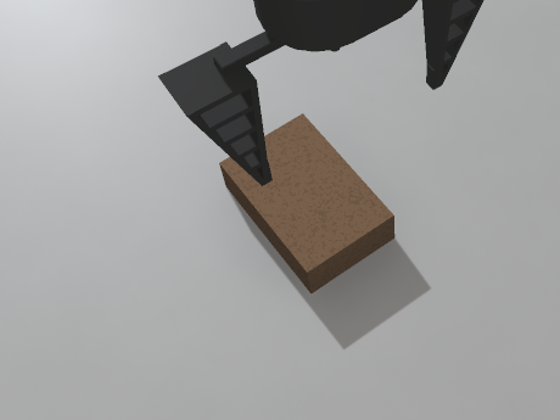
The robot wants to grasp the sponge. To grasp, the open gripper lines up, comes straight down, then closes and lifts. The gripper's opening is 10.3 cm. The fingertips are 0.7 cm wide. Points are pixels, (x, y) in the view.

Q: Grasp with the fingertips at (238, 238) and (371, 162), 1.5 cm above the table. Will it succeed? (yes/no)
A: yes
